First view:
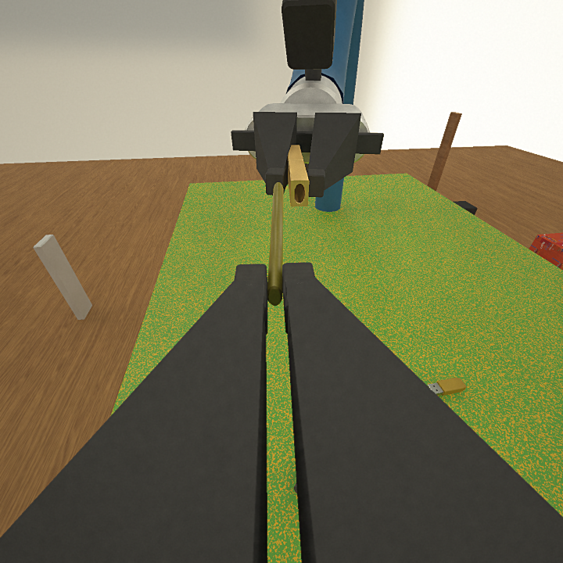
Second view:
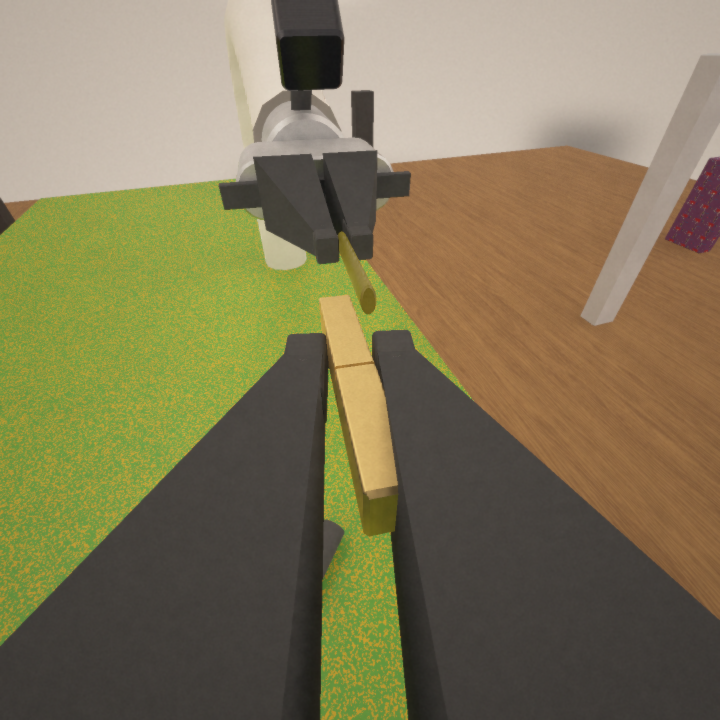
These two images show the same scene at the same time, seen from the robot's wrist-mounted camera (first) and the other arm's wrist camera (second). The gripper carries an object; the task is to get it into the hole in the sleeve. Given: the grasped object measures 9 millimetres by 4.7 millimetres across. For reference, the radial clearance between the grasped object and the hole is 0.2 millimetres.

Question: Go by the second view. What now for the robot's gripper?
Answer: Swing the object's rear end 6 degrees towards the camera, pivoting on its tip. Move the object 10 mm left. Then guide it straight in.
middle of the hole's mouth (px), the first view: x=299, y=193
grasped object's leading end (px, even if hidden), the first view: x=278, y=190
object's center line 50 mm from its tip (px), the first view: x=275, y=265
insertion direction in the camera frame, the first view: [-0.02, -0.64, 0.76]
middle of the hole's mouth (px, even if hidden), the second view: x=335, y=316
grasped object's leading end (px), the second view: x=368, y=301
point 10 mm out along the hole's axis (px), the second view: x=330, y=299
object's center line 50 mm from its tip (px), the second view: x=346, y=251
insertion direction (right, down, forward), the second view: [0.20, 0.61, -0.77]
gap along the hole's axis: 2 mm
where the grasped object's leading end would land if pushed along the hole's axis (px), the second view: x=370, y=304
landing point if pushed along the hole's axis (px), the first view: x=278, y=189
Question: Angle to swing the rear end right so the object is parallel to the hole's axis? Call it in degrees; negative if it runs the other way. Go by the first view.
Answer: +3
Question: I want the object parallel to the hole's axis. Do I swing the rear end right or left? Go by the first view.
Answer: right
